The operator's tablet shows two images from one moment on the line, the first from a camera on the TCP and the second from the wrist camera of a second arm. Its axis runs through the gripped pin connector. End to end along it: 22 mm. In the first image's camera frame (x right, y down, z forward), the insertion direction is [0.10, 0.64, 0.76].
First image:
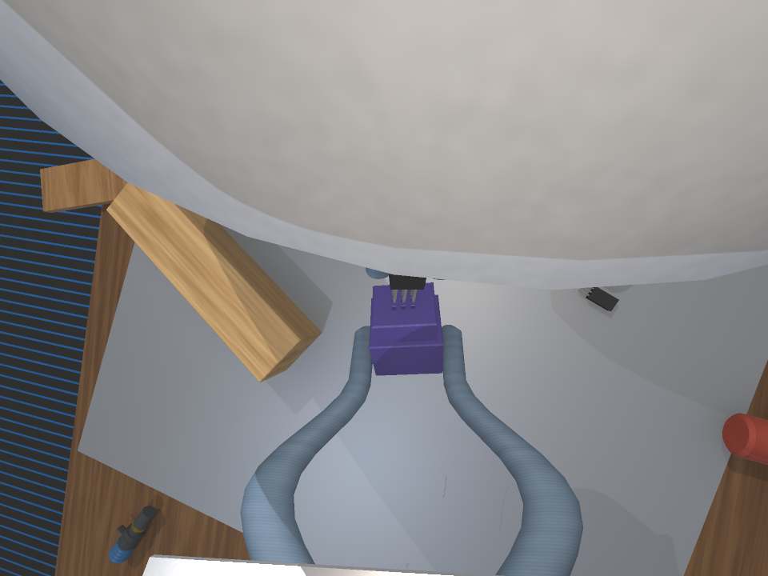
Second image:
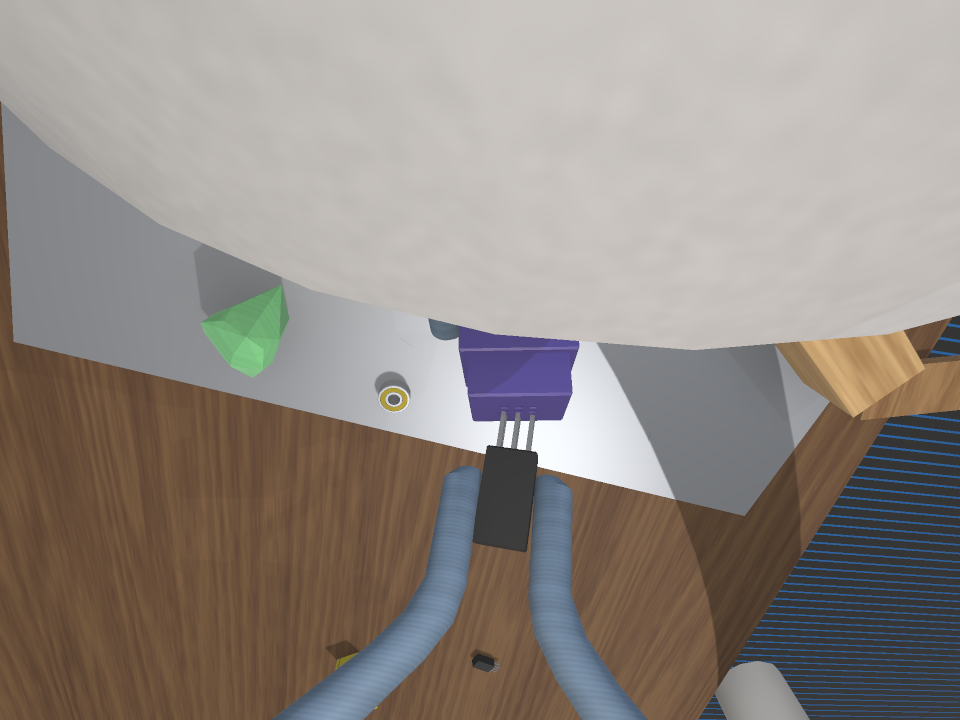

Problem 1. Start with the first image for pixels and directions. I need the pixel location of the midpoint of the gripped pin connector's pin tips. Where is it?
(403, 297)
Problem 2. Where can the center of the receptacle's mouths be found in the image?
(403, 303)
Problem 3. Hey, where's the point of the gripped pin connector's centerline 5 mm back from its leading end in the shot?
(405, 285)
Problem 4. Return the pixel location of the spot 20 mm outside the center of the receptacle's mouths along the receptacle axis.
(397, 250)
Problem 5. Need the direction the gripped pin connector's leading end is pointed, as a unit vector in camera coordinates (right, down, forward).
[-0.07, 0.67, 0.74]
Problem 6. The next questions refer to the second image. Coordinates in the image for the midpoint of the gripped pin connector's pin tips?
(518, 415)
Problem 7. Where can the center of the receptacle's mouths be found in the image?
(518, 409)
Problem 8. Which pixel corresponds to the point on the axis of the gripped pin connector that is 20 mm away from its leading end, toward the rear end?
(501, 532)
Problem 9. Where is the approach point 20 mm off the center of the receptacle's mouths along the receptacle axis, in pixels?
(522, 529)
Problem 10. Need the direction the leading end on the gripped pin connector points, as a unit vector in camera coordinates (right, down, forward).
[0.17, -0.91, 0.37]
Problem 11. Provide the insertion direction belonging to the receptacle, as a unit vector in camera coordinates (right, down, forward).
[0.00, -0.91, 0.41]
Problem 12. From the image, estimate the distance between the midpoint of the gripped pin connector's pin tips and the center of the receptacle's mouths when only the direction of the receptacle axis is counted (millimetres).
0.7 mm
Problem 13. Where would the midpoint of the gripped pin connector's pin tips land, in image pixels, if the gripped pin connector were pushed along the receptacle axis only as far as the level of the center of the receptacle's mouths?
(518, 412)
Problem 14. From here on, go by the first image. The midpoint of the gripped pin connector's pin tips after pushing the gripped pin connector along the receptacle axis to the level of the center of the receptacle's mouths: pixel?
(403, 299)
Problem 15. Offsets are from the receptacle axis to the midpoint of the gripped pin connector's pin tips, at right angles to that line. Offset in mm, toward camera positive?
-1.5 mm
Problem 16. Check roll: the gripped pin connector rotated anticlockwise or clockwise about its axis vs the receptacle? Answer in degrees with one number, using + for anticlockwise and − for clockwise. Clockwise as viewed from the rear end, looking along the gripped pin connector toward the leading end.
5
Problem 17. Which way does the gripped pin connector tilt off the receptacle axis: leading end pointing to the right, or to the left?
left
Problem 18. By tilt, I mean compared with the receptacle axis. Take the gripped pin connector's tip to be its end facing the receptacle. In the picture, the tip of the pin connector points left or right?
left
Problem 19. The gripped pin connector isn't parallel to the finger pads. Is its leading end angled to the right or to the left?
left
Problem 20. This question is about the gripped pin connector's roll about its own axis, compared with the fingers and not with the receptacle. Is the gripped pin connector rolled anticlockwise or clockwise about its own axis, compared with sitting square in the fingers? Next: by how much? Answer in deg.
anticlockwise, 4 degrees
